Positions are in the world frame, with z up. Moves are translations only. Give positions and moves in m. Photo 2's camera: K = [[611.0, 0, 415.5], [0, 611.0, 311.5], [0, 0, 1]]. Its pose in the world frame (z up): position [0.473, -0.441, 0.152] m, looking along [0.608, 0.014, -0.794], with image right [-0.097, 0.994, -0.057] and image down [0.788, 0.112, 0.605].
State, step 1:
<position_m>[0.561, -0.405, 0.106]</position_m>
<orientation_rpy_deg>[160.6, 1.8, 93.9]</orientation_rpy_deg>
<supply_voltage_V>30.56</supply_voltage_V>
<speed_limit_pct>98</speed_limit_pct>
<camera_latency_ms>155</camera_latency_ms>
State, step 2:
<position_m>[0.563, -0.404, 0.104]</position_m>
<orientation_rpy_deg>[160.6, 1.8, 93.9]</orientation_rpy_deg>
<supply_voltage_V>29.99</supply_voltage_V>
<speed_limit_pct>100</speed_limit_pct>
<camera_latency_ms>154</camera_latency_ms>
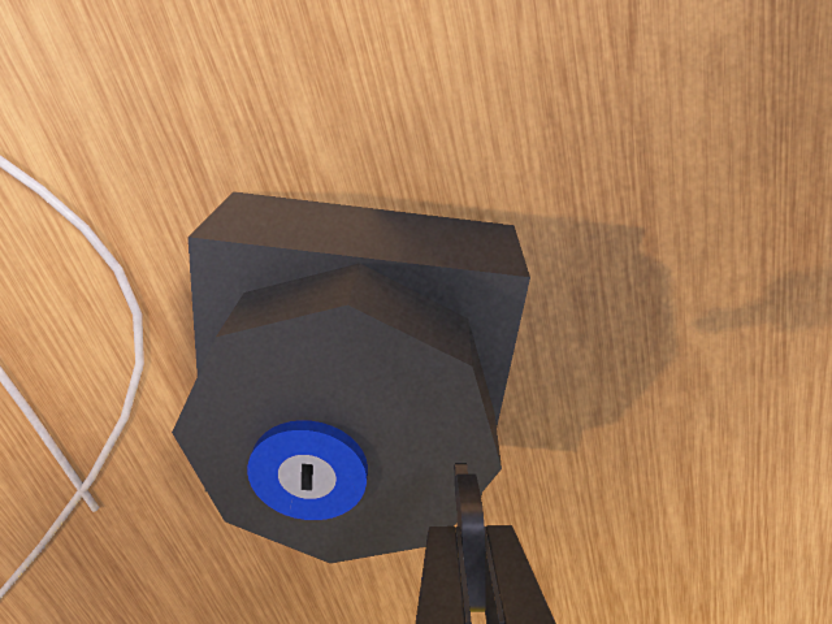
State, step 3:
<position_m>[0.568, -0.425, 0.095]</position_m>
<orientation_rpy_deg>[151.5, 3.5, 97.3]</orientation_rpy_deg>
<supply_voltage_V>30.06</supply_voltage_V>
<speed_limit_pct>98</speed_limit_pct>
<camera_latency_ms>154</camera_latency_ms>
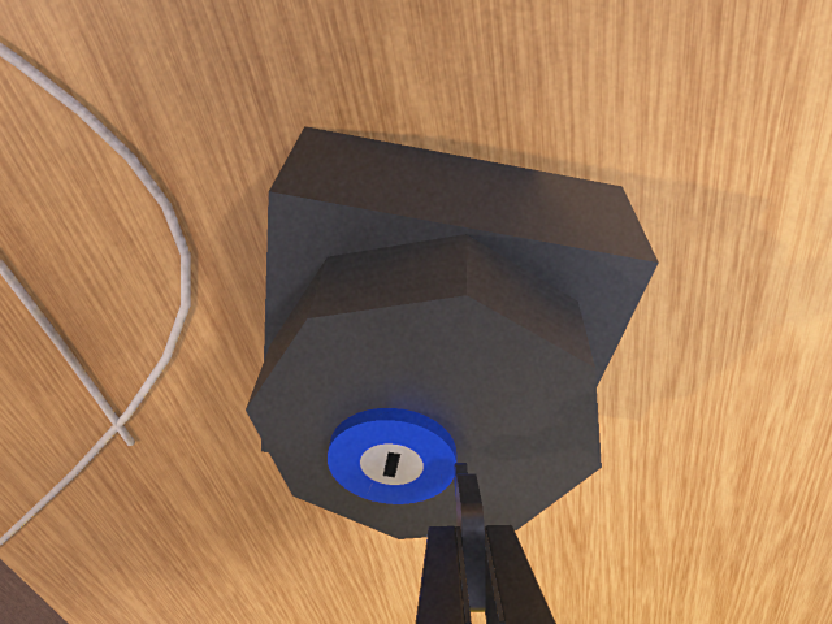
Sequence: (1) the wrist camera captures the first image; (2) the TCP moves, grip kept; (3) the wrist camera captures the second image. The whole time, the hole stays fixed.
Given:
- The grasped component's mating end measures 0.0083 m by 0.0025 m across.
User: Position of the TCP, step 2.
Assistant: [0.563, -0.404, 0.104]
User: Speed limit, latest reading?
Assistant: 98%
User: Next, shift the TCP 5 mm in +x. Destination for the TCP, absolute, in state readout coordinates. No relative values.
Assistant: [0.573, -0.425, 0.095]
